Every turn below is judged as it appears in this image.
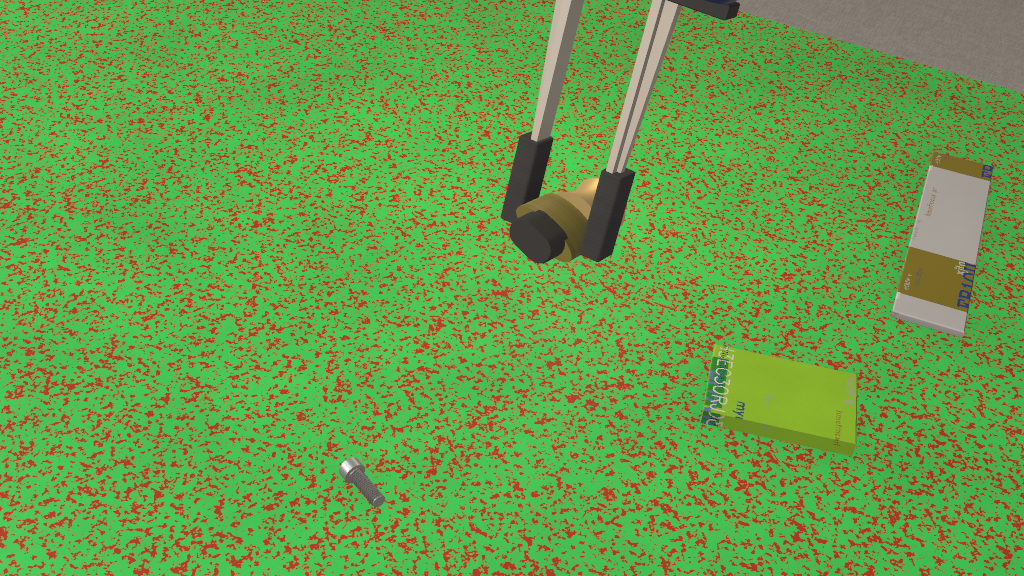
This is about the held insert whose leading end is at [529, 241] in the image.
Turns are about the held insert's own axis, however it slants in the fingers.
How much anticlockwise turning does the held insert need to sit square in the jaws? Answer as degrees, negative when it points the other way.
22.0
